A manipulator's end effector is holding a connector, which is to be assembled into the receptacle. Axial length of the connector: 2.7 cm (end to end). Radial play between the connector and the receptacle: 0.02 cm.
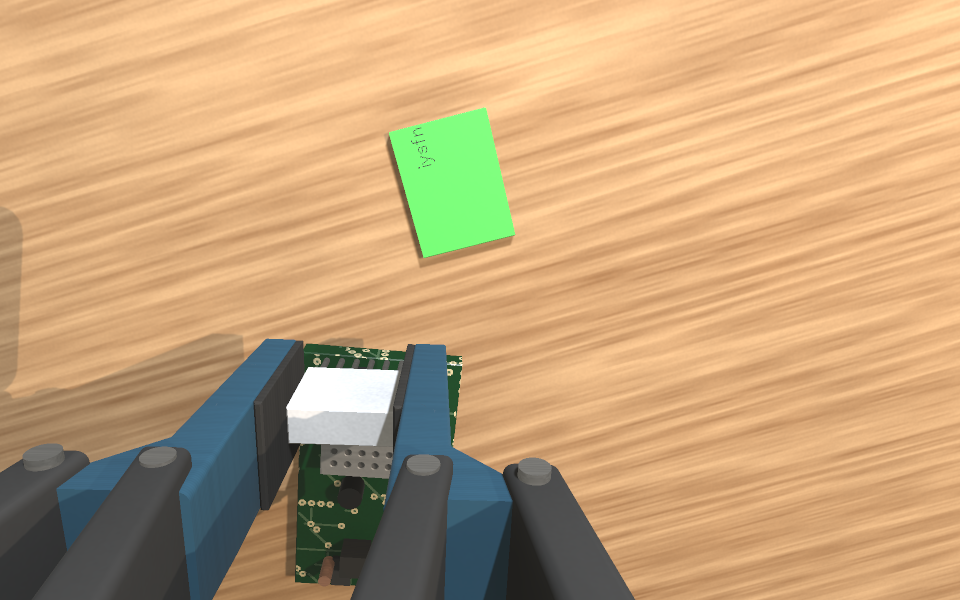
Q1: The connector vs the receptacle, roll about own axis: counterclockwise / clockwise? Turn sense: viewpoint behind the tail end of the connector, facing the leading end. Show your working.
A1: Across its leading end, its midline runs from (327, 367) to (401, 369)
Matched to the receptacle, that would run from (327, 364) to (401, 372)
So it's rolled about 4° counterclockwise
So: counterclockwise
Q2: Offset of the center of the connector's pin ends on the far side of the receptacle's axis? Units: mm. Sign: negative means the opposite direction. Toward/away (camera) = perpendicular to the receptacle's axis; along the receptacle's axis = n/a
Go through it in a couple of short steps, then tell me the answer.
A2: Leading end at (364, 368), receptacle at (368, 460)
Gap along the axis ≈ 5.4 mm
Pushed straight in, it lands at (367, 359)
Its miss has a component of 98.3 px toward the camera
Scale that way ≈ 3.6 px/mm
Offset = 98.3 / 3.6 = 27.3 mm
So: -27.3
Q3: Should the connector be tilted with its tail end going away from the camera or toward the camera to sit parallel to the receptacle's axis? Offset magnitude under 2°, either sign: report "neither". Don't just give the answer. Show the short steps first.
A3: Leading end at (364, 368)
20 mm back along its center line: (349, 410)
If it were straight, that would be at (353, 407)
The difference has a component of 3.9 px away from the camera
At about 4.37 px/mm, that's 3.9 / 4.37 = 0.9 mm
Its tail end leans asin(0.9 / 20) = 3° that way, so its leading end points toward the camera
So: toward
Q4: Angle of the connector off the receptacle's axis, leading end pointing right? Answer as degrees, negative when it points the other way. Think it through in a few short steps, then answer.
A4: Leading end at (364, 368)
20 mm back along its center line: (349, 410)
If it were straight, that would be at (353, 407)
The difference has a component of 3.1 px left
At about 4.91 px/mm, that's 3.1 / 4.91 = 0.6 mm
Its tail end leans asin(0.6 / 20) = 2° that way, so its leading end points right
So: +2
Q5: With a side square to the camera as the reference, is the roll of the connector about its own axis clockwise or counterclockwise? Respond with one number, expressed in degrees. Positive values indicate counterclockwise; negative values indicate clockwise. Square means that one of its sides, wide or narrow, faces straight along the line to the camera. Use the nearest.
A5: +18
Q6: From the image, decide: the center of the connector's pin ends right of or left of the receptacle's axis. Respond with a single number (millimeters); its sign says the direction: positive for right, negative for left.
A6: -6.0
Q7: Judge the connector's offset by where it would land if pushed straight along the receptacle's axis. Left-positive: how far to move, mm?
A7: -6.0 mm
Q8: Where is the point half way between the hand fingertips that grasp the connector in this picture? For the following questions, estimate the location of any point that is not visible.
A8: (356, 387)
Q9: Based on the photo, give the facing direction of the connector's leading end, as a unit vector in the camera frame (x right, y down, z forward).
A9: [0.00, -0.34, 0.94]
